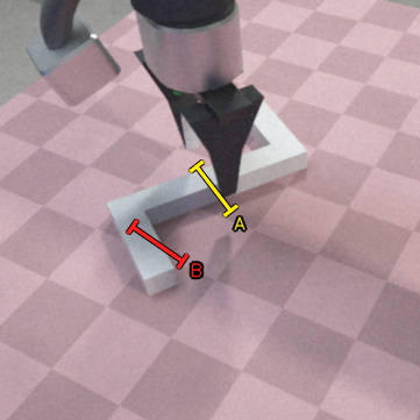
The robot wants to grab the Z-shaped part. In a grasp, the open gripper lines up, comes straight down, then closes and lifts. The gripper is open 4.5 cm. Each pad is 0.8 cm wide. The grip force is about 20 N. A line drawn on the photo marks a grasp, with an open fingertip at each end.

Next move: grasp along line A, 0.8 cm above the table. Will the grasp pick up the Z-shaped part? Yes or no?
Yes
